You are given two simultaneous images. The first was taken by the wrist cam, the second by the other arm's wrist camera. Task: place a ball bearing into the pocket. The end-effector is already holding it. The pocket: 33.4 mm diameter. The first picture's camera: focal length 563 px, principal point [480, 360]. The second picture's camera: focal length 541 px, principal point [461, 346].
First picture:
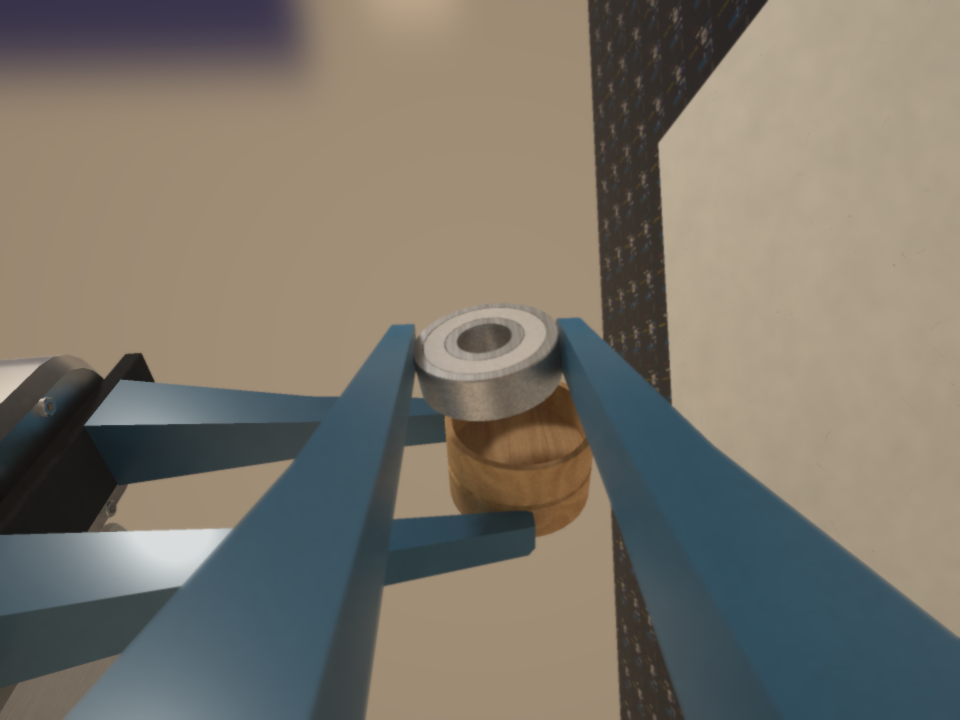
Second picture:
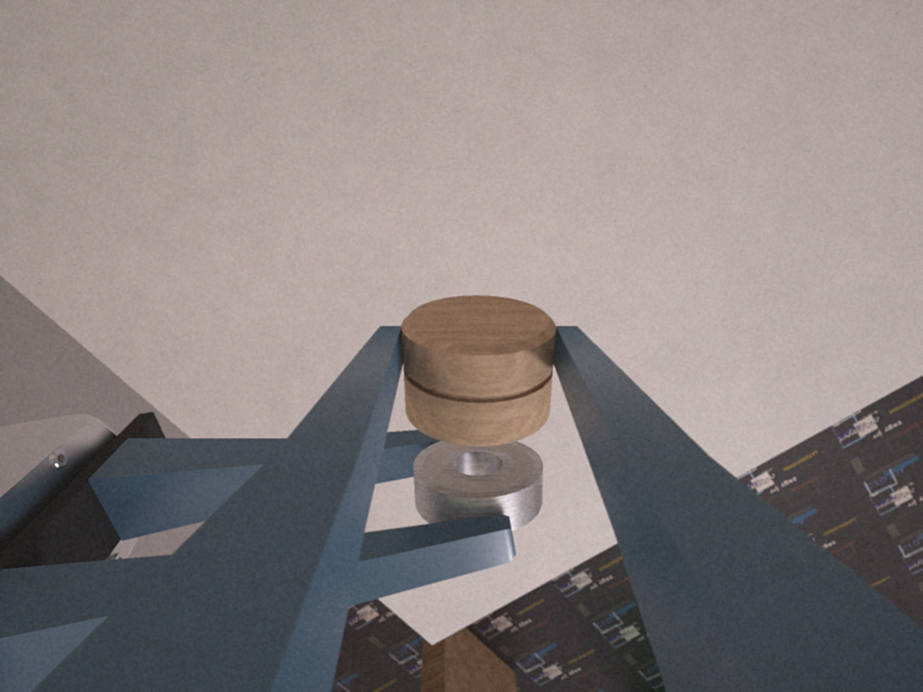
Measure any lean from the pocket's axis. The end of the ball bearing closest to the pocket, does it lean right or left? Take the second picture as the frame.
It leans left.
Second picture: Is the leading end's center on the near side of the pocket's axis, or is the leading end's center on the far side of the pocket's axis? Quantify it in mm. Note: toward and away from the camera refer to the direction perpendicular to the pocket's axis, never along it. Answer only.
near side, 7 mm
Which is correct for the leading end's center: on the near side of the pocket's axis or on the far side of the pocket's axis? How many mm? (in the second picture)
near side, 7 mm
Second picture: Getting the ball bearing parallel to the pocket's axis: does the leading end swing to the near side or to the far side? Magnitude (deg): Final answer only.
near side, 8°
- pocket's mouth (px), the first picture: [520, 416]
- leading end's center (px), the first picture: [490, 375]
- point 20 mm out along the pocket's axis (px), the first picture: [521, 347]
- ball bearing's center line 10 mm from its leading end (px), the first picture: [484, 338]
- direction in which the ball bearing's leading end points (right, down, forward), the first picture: [0.16, 0.83, 0.54]
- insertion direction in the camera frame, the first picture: [0.02, 0.83, 0.56]
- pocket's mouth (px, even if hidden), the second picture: [477, 405]
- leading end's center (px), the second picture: [477, 463]
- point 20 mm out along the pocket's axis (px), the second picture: [476, 470]
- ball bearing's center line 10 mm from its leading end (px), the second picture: [478, 498]
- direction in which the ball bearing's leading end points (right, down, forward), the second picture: [-0.02, -0.96, -0.27]
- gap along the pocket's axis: 13 mm
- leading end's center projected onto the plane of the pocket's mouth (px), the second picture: [478, 419]
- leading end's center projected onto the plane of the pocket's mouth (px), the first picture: [491, 417]
